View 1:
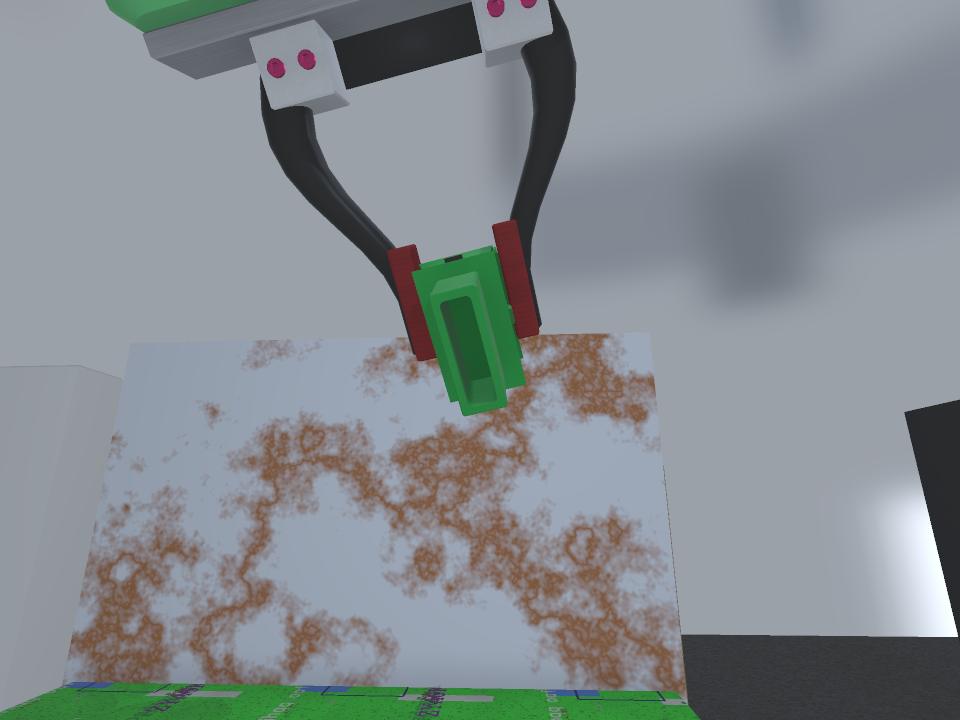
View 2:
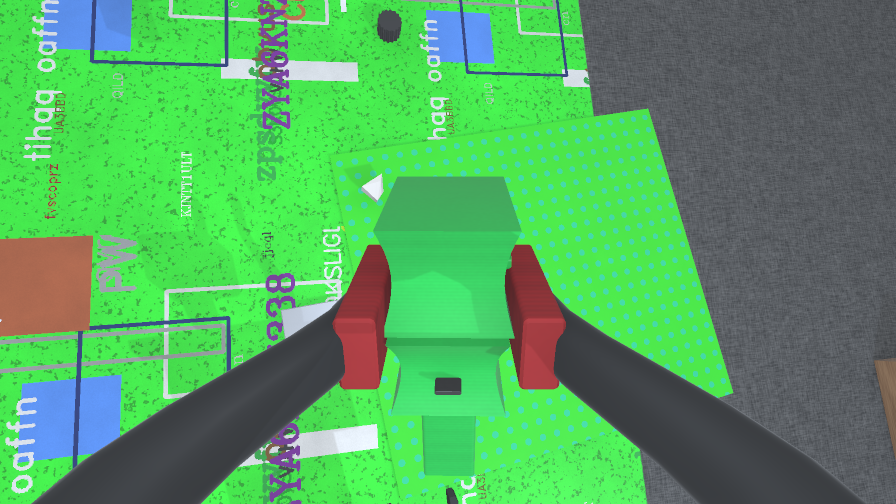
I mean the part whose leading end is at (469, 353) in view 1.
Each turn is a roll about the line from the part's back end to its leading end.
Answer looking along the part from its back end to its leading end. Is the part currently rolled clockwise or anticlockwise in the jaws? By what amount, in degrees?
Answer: clockwise, 1.0°
